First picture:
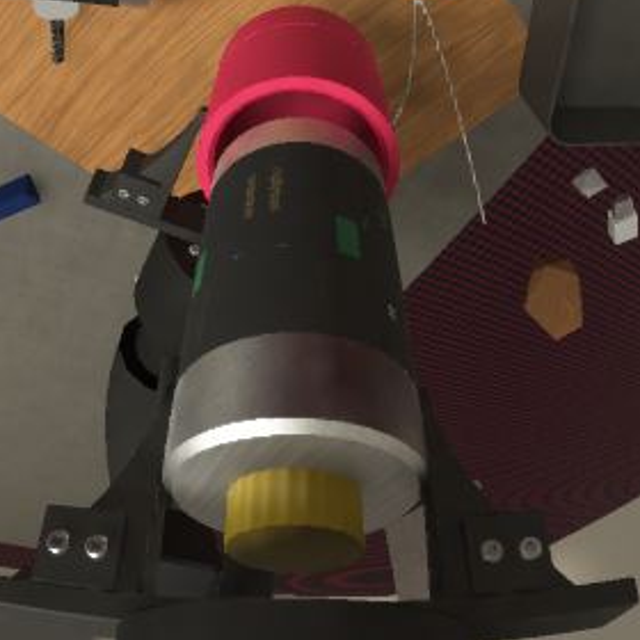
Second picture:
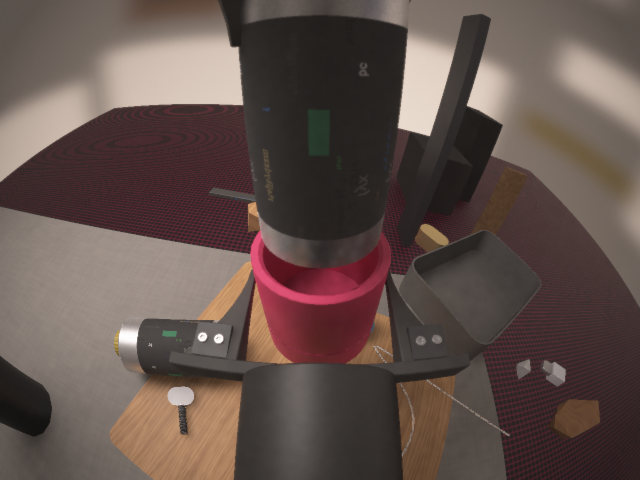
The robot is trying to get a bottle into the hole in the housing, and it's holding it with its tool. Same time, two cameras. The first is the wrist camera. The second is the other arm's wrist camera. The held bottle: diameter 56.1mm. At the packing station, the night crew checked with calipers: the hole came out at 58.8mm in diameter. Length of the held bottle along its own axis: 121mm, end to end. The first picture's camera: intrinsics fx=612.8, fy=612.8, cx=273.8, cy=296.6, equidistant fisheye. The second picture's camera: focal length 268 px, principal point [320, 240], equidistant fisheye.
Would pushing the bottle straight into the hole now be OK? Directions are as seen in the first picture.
Yes. It's lined up and straight, so push it straight in.
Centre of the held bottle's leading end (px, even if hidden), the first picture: [298, 189]
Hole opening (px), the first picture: [298, 169]
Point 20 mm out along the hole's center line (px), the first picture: [298, 204]
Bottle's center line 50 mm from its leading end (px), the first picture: [297, 297]
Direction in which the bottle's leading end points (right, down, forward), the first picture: [0.03, -0.71, 0.70]
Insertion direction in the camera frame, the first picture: [0.03, -0.71, 0.70]
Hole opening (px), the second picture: [320, 246]
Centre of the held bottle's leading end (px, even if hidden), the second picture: [320, 227]
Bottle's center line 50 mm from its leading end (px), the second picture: [321, 122]
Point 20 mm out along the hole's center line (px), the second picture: [321, 213]
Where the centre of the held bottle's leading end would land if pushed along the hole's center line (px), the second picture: [320, 246]
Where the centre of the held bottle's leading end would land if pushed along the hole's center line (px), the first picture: [298, 169]
